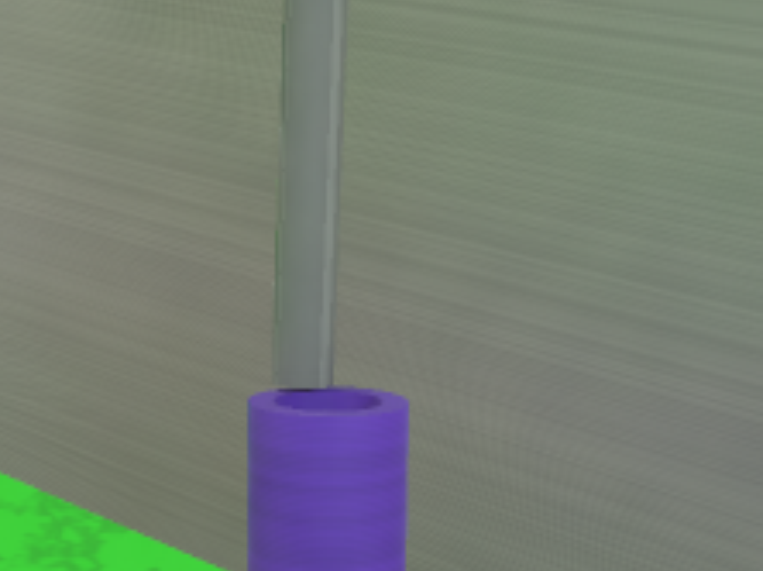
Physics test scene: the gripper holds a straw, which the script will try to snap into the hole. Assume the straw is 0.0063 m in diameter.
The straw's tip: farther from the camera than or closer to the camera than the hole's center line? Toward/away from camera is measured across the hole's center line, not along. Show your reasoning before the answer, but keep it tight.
Tip at [302, 383], hole at [328, 400]
Gap along the axis ≈ 0.5 mm
Pushed straight in, it lands at [302, 388]
Its miss has a component of 11.7 px farther from the camera
Scale that way ≈ 1.86 px/mm
Offset = 11.7 / 1.86 = 6.3 mm
So: Farther
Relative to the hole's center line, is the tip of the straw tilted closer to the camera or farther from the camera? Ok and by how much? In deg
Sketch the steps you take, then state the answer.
If it were straight, the straw would be seen about 80° from end-on
It's seen about 80° from end-on
Its rear end leans 80 - 80 = 0°
So: 0°
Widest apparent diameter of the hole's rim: 110 px
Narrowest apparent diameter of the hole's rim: 20 px
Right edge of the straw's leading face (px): [333, 384]
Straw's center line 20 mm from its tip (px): [309, 183]
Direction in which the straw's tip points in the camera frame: [-0.04, 0.99, 0.13]
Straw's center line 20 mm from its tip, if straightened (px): [304, 183]
